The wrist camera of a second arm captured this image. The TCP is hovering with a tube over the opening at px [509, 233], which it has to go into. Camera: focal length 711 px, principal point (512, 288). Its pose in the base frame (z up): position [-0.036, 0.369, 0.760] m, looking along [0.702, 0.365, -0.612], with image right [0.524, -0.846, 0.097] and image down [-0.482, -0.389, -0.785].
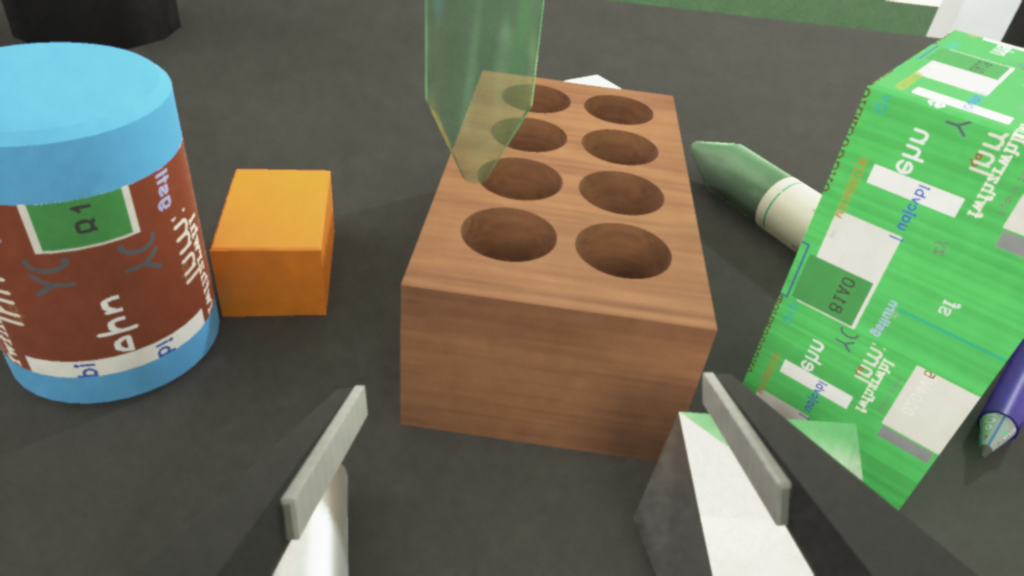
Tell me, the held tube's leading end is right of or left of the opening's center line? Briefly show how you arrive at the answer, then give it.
Lower end at (474, 176), opening at (509, 233)
Gap along the axis ≈ 18.2 mm
Pushed straight in, it lands at (469, 244)
Its miss has a component of 38.1 px left
Scale that way ≈ 4.2 px/mm
Offset = 38.1 / 4.2 = 9.1 mm
So: Left

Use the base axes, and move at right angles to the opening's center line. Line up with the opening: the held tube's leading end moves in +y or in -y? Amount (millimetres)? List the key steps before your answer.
Move right ≈ 9.1 mm, along [0.50, -0.86, 0.00]
Move away from the camera ≈ 6.5 mm, along [0.86, 0.50, 0.00]
y: 9.1 × -0.86 + 6.5 × 0.5 = -4.6 mm
So: -y, 4.6 mm

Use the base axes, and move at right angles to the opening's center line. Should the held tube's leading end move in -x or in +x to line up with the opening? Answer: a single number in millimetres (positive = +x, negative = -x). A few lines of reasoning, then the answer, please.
Move right ≈ 9.1 mm, along [0.50, -0.86, 0.00]
Move away from the camera ≈ 6.5 mm, along [0.86, 0.50, 0.00]
x: 9.1 × 0.5 + 6.5 × 0.86 = 10.1 mm
So: 10.1

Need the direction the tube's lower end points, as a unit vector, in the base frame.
[0.10, 0.05, -0.99]

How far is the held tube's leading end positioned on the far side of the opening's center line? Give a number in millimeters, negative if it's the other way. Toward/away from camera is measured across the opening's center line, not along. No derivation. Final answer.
-6.5

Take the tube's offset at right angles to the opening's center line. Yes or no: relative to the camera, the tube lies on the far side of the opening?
No

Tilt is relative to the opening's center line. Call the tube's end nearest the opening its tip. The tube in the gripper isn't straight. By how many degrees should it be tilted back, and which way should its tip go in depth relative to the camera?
6°, tip toward the camera

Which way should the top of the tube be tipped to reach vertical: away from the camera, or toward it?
away

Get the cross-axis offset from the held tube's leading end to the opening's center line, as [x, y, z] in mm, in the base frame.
[10.2, -4.6, 0.0]

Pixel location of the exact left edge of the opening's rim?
(460, 228)

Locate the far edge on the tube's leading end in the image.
(475, 169)

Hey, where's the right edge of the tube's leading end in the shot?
(486, 177)

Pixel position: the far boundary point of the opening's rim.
(510, 207)

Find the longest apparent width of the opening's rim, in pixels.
97 px

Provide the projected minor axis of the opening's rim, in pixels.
53 px

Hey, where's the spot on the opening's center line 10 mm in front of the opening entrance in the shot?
(513, 197)

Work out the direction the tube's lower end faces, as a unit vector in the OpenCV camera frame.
[-0.08, 0.71, 0.70]

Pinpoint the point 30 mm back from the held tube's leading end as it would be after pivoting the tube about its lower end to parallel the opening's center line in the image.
(484, 39)

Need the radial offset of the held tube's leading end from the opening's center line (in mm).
11.2 mm

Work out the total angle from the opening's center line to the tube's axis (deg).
7°
